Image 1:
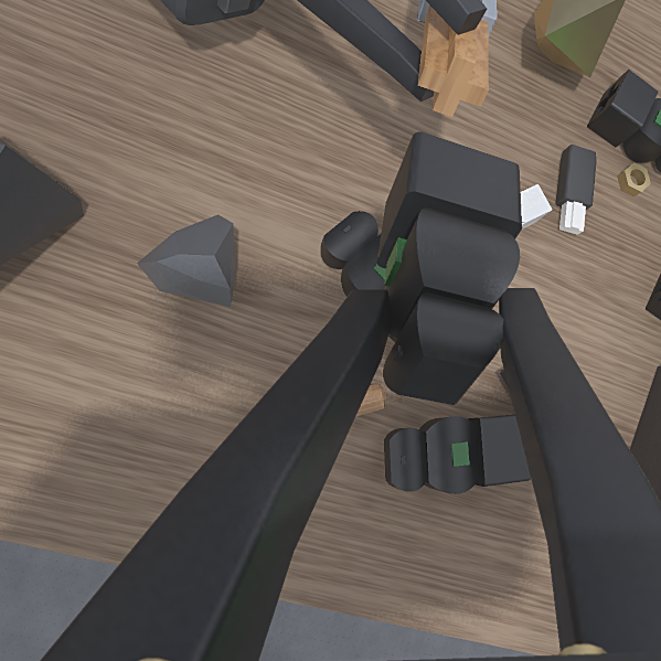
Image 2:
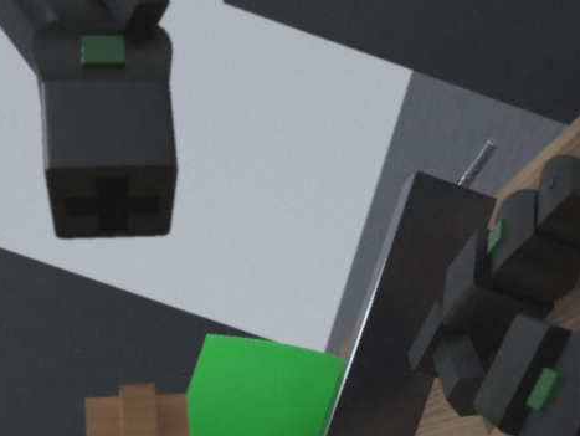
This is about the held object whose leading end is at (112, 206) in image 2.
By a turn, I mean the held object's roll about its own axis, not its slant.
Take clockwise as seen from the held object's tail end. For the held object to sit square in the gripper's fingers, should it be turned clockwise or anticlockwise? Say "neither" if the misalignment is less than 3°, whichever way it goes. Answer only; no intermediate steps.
Anticlockwise
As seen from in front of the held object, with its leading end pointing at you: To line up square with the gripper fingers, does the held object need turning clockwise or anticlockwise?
Clockwise
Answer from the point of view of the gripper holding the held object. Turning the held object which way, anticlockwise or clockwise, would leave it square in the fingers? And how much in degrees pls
Anticlockwise, 22.8°
